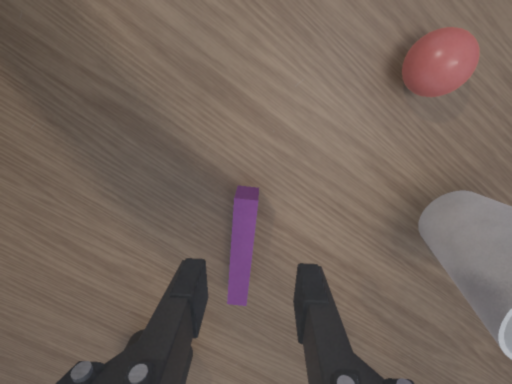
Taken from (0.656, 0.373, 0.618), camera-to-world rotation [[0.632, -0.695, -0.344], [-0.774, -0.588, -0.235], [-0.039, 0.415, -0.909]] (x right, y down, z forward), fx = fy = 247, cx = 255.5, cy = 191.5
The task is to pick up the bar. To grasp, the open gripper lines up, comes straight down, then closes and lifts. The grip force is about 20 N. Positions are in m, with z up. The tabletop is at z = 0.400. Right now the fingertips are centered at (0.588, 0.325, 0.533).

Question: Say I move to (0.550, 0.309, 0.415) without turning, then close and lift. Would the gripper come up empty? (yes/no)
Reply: no

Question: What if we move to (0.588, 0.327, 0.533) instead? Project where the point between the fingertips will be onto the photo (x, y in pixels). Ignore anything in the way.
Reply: (247, 279)

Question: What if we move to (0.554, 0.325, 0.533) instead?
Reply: (208, 320)

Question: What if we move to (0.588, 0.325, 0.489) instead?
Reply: (255, 228)

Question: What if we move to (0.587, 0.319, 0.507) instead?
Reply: (260, 252)

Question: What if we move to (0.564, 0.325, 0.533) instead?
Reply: (220, 309)

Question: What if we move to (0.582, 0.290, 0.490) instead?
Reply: (289, 263)

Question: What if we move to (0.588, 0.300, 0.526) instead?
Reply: (290, 295)

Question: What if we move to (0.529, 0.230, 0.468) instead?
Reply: (297, 318)
